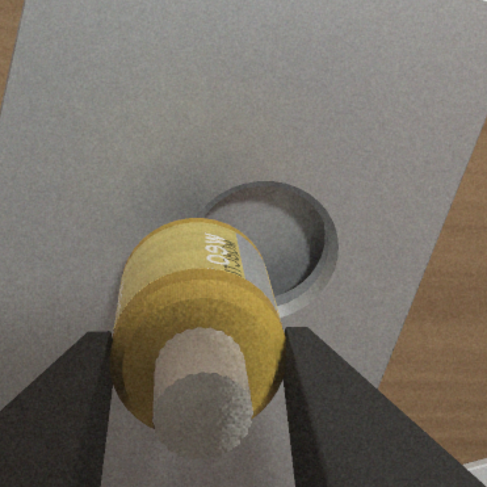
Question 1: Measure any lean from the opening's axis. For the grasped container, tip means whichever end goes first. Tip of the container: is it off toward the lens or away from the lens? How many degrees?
Away from the lens, 3°
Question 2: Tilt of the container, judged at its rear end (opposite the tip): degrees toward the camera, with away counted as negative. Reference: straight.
3°
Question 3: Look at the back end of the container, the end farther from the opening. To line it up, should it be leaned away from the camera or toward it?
Away
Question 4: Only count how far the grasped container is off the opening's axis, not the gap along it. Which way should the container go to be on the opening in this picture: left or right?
right
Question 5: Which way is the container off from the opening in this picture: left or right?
left
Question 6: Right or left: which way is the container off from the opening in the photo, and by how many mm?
Left, 13.5 mm
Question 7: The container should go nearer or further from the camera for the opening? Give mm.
Further, 2.1 mm.
